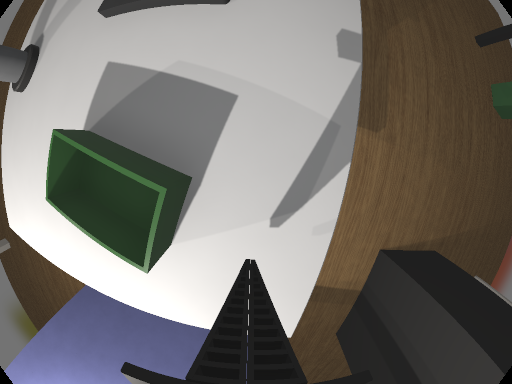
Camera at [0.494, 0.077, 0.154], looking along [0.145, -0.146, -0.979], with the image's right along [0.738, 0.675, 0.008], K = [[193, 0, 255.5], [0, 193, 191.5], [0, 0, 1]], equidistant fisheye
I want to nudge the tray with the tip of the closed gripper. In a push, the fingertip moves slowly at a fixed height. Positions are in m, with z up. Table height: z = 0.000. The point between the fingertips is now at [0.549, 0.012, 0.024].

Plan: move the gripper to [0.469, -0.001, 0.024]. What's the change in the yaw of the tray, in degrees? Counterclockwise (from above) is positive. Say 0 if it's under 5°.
0

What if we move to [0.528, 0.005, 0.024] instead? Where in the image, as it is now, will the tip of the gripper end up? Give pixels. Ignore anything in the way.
[223, 252]

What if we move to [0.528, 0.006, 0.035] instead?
[222, 260]

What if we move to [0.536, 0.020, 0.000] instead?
[244, 234]

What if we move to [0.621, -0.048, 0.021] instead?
[263, 330]

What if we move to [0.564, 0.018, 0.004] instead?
[267, 256]
